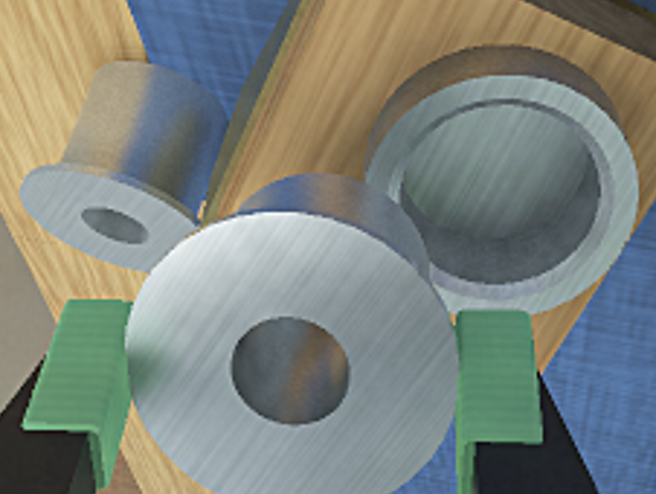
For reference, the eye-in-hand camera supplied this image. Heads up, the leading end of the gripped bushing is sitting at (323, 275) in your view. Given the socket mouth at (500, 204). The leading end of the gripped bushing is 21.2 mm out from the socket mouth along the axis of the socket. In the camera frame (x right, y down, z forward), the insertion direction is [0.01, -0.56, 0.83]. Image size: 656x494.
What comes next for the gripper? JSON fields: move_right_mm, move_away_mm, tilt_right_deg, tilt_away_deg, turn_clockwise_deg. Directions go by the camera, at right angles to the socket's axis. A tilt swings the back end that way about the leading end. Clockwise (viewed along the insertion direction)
{"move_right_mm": 28.9, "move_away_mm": 0.1, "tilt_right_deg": 5, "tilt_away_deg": 8, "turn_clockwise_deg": 0}
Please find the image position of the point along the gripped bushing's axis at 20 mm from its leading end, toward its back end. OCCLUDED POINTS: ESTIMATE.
(304, 330)
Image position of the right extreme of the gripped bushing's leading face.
(430, 274)
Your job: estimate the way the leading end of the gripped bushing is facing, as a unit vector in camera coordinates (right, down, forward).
[0.10, -0.44, 0.89]
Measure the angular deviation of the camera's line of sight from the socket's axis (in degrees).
28
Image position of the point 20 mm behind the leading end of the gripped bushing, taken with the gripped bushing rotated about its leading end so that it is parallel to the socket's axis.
(317, 347)
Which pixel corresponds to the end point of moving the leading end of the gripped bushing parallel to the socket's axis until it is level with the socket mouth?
(327, 210)
